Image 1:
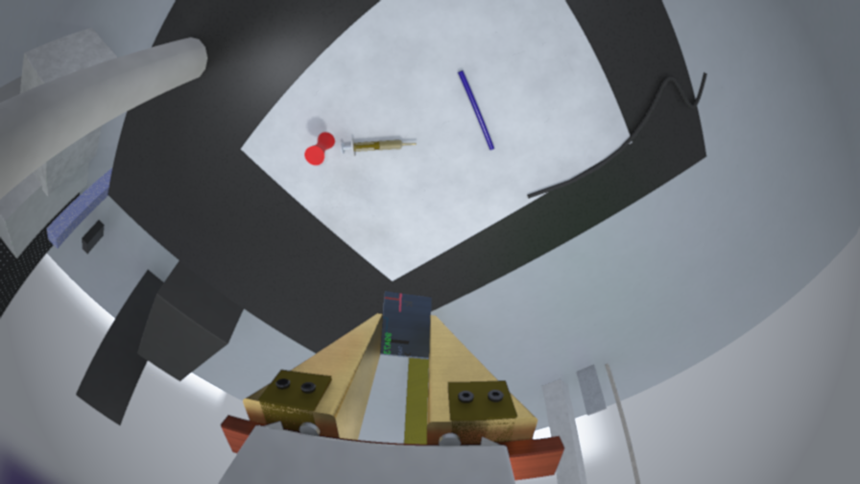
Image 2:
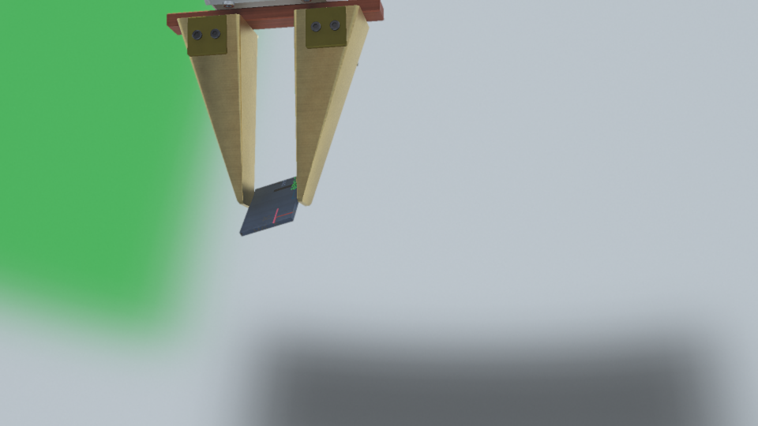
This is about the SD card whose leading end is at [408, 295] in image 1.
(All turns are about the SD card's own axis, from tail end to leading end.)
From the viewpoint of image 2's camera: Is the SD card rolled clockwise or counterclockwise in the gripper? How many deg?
17 degrees counterclockwise
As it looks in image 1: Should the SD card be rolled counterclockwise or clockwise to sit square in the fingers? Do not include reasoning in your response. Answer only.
Counterclockwise
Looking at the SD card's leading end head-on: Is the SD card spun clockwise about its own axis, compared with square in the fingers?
No
